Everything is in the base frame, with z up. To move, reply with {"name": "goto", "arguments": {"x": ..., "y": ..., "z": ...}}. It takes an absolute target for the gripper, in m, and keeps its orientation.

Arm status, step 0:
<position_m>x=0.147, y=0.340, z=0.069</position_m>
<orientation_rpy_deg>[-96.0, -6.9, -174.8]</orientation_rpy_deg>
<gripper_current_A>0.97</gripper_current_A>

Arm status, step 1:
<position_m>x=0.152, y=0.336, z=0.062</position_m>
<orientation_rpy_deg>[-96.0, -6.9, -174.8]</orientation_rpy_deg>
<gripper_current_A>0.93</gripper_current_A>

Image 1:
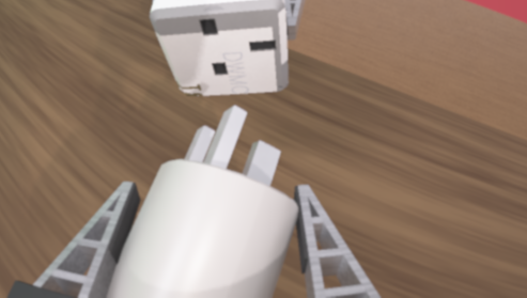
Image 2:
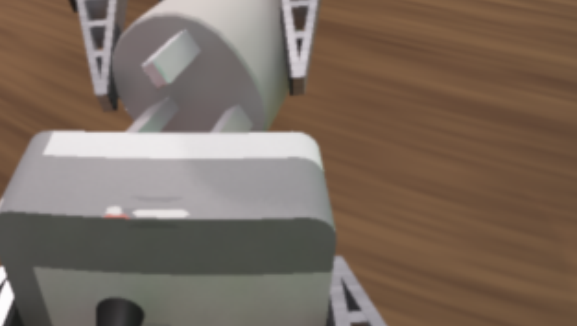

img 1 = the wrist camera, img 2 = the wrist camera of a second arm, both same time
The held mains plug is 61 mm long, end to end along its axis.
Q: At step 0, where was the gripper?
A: x=0.147, y=0.340, z=0.069
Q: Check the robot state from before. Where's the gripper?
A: x=0.152, y=0.336, z=0.062
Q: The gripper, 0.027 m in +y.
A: {"name": "goto", "arguments": {"x": 0.152, "y": 0.363, "z": 0.062}}
